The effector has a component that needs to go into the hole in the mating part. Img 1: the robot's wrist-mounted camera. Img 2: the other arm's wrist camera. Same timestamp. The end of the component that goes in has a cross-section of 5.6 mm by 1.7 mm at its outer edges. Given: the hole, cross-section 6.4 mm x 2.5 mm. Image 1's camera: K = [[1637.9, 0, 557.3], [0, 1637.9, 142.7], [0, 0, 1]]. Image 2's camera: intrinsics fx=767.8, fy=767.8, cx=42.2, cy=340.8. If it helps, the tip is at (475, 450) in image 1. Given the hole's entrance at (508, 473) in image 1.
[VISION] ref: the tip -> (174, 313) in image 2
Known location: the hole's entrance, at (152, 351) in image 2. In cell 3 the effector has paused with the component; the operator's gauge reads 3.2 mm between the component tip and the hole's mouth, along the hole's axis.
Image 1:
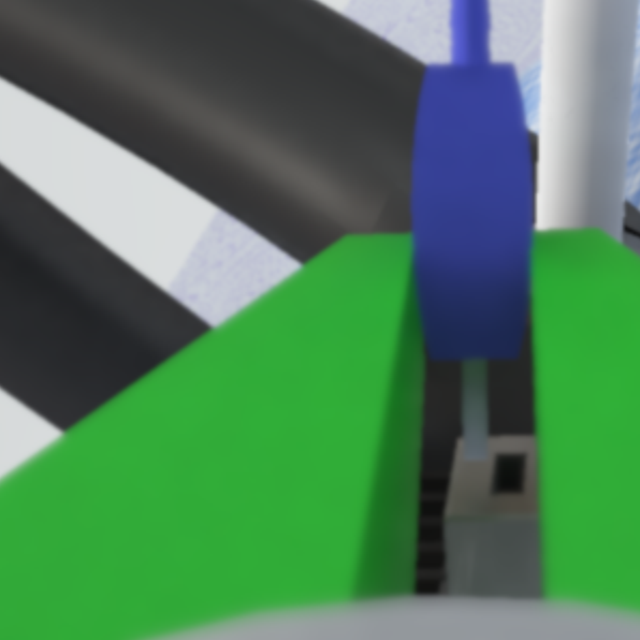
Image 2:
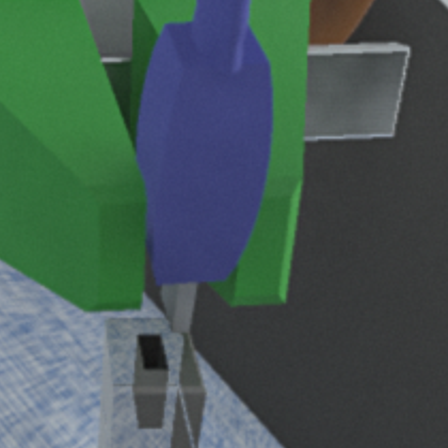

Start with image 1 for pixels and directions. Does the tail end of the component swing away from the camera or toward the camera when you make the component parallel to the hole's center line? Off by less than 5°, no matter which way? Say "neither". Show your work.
If it were straight, the component would be seen about 62° from end-on
It's seen about 75° from end-on
Its tail end leans 75 - 62 = 13° away from the camera, so its tip points toward the camera
Final answer: toward
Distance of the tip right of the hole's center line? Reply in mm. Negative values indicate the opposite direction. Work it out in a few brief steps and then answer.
Tip at (475, 450), hole at (508, 473)
Gap along the axis ≈ 3.2 mm
Pushed straight in, it lands at (478, 488)
Its miss has a component of 31.7 px left
Scale that way ≈ 13.11 px/mm
Offset = 31.7 / 13.11 = 2.4 mm
Final answer: -2.4
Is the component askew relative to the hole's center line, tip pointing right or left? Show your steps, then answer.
Tip at (475, 450)
30 mm back along its center line: (470, 50)
If it were straight, that would be at (451, 64)
The difference has a component of 19.0 px right
At about 13.96 px/mm, that's 19.0 / 13.96 = 1.4 mm
Its tail end leans asin(1.4 / 30) = 3° that way, so its tip points left
Final answer: left
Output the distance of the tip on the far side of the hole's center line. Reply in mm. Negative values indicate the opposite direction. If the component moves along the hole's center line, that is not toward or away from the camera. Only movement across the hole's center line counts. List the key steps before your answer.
Image 1: tip at (475, 450), hole at (508, 473)
Image 2: tip at (174, 313), hole at (152, 351)
Let g be the gap along the axis, d the offset away from image 1's camera, and s the offset to the right in image 1
s ≈ -2.4 mm
In image 1 it looks 1.8 mm out along the axis: 0.88 g + 0.48 d + 0.01 s = 1.8
In image 2 it looks 4.1 mm out along the axis: 0.82 g - 0.55 d - 0.15 s = 4.1
Solving: g = 3.2 mm, d = -2.0 mm
Final answer: -2.0
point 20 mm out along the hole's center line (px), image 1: (495, 229)
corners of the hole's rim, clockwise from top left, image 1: (495, 453), (527, 452), (523, 493), (489, 494)
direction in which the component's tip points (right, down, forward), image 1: [0.01, 1.00, 0.07]
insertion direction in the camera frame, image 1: [0.04, 0.95, 0.30]
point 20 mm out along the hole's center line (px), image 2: (171, 164)
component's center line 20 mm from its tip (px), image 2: (199, 146)
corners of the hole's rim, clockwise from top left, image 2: (137, 333), (161, 333), (169, 369), (143, 369)
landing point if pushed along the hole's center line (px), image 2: (171, 339)
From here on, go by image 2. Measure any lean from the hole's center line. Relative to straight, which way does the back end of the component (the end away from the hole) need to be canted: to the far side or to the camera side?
Far side
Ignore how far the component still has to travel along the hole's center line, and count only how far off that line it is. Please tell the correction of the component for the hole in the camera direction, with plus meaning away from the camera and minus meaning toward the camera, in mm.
-2.6 mm
